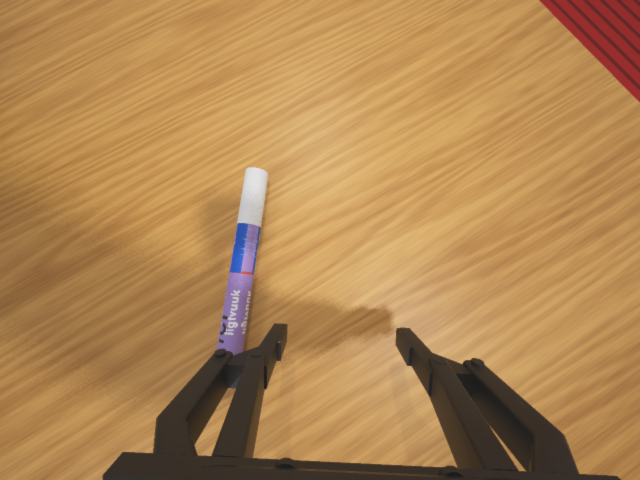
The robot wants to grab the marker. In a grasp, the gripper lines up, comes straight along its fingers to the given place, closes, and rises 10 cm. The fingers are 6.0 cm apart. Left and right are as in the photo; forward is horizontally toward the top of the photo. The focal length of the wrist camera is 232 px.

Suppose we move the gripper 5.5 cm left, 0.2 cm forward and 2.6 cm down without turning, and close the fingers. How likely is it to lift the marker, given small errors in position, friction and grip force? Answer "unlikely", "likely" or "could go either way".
likely

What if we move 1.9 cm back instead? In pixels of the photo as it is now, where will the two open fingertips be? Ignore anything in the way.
(286, 369) and (397, 373)

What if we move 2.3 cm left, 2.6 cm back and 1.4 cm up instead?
(234, 394) and (359, 399)

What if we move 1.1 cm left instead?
(267, 332) and (374, 335)

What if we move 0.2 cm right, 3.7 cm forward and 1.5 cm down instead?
(294, 266) and (388, 269)
